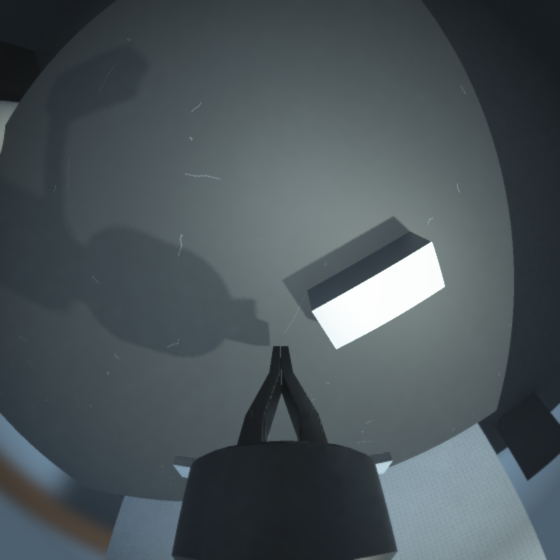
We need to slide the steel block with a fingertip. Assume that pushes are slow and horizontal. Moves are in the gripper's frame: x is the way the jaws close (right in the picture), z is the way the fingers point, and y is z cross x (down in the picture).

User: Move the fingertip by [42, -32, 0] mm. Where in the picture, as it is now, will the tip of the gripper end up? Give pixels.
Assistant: [344, 317]

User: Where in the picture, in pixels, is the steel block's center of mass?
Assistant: [376, 288]

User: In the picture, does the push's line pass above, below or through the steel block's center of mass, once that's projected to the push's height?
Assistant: Through it

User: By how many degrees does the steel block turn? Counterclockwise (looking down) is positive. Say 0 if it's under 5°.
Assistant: 0
